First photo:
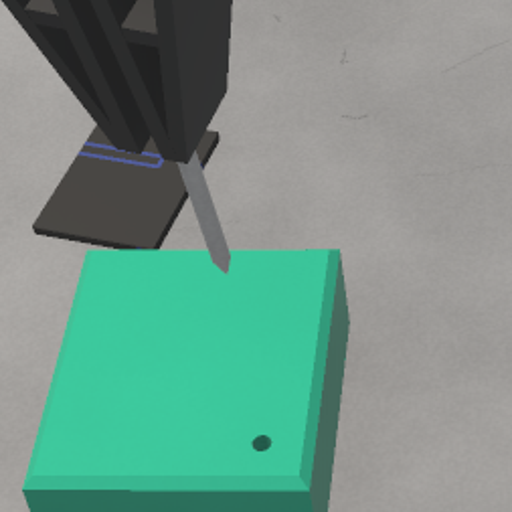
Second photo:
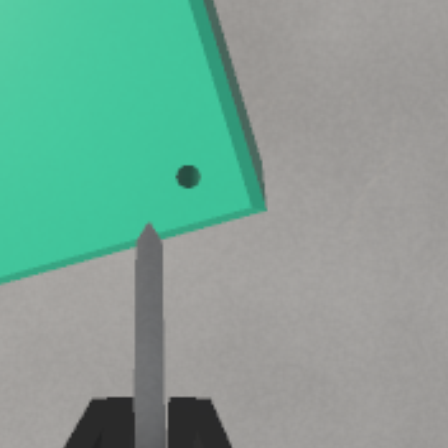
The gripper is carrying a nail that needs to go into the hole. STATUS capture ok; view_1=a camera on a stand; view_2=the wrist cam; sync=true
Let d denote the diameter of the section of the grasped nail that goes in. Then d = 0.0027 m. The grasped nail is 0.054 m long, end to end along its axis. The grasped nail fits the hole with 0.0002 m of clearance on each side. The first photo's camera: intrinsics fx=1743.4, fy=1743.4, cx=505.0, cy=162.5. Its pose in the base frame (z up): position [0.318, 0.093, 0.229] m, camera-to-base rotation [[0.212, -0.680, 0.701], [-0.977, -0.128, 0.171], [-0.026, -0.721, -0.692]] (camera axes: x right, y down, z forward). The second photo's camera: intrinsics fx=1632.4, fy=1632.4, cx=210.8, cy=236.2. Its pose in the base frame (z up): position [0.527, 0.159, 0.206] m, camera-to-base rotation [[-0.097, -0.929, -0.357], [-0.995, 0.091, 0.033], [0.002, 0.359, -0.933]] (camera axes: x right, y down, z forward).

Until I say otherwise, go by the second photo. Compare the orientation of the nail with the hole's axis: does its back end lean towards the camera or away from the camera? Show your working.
If it were straight, the nail would be seen about 21° from end-on
It's seen about 31° from end-on
Its back end leans 31 - 21 = 10° away from the camera, so its tip points towards the camera
Final answer: away

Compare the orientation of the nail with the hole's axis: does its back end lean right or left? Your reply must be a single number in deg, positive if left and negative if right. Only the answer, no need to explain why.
-3

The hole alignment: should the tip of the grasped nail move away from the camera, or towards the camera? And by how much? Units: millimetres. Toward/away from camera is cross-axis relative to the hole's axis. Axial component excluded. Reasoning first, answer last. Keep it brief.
The second photo: tip at (149, 224), hole at (188, 176)
The first photo: tip at (226, 272), hole at (261, 443)
Let g be the gap along the axis, d the offset away from the second photo's camera, and s the offset to the right in the second photo
s ≈ -4.0 mm
In the second photo it looks 4.9 mm out along the axis: 0.32 g + 0.95 d + 0.03 s = 4.9
In the first photo it looks 24.0 mm out along the axis: 0.62 g - 0.63 d - 0.47 s = 24.0
Solving: g = 30.6 mm, d = -5.0 mm
Final answer: away, 5.0 mm
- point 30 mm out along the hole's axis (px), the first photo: (234, 309)
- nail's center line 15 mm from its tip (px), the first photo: (205, 212)
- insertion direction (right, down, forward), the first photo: [0.03, 0.72, 0.69]
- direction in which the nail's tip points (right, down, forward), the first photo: [0.05, 0.58, 0.81]
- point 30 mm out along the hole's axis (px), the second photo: (185, 271)
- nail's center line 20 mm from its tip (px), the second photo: (149, 337)
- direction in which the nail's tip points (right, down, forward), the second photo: [-0.03, -0.52, 0.85]
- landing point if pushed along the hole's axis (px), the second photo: (157, 133)
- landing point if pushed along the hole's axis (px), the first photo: (254, 409)
